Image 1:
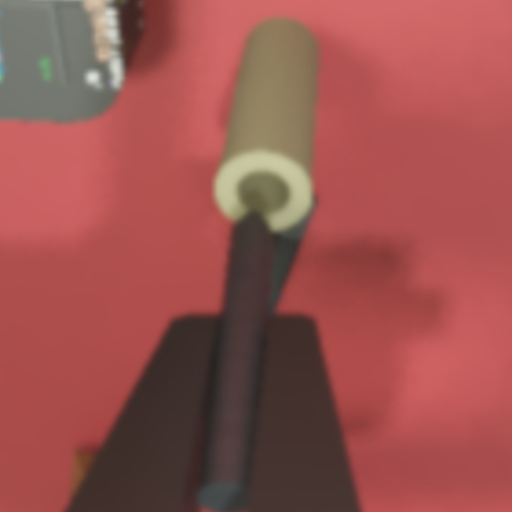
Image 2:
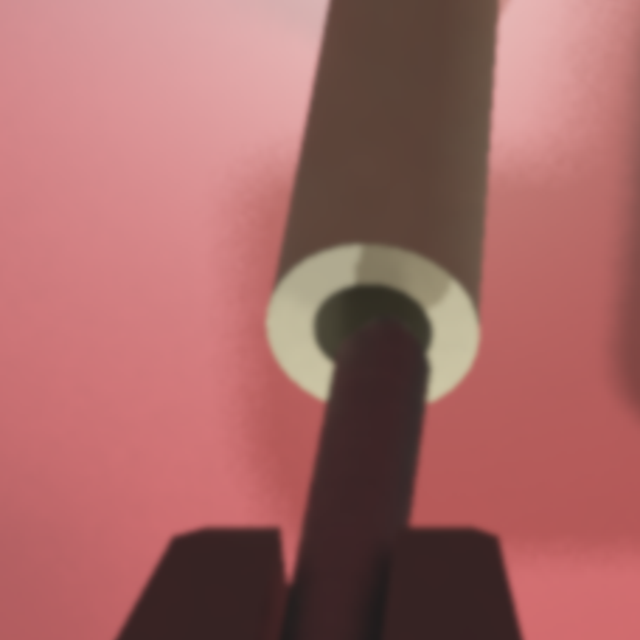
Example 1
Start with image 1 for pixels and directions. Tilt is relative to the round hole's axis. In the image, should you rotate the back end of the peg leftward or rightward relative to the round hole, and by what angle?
Leftward, 2°
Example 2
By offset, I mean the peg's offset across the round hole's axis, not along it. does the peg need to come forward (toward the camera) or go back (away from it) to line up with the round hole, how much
forward, 2.5 mm
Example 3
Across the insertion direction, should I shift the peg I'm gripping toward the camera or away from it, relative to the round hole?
I should shift it toward the camera.
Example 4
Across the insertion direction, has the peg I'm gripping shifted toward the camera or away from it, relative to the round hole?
It has shifted away from the camera.
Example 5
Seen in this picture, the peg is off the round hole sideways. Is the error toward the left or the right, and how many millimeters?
Toward the left, 1.0 mm
